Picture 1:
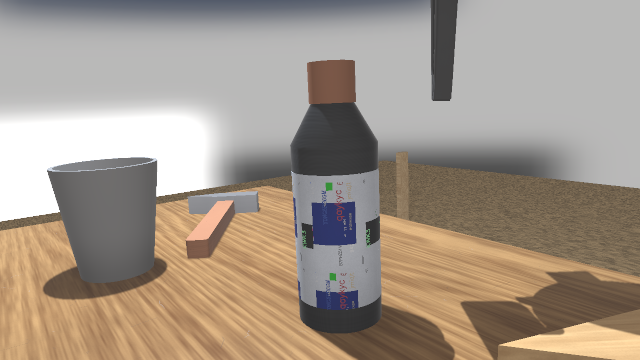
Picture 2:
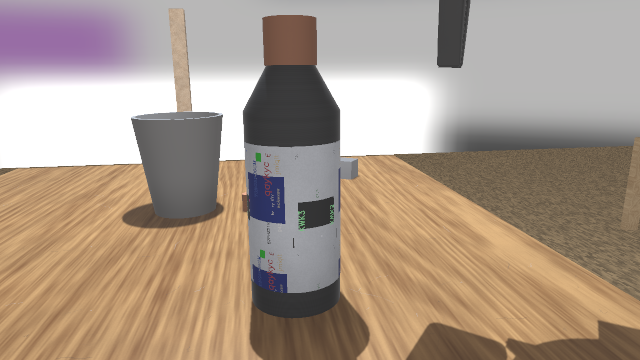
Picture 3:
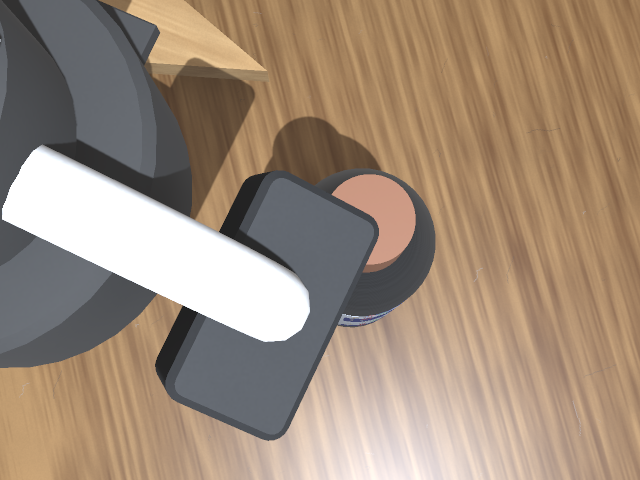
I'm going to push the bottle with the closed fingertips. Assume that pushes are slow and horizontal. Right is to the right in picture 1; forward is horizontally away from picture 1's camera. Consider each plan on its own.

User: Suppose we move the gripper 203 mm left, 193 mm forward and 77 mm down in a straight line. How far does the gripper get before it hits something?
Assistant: All the way

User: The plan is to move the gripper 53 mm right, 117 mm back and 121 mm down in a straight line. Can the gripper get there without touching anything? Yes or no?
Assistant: No

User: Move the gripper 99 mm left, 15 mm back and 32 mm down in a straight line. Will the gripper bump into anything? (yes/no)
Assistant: yes
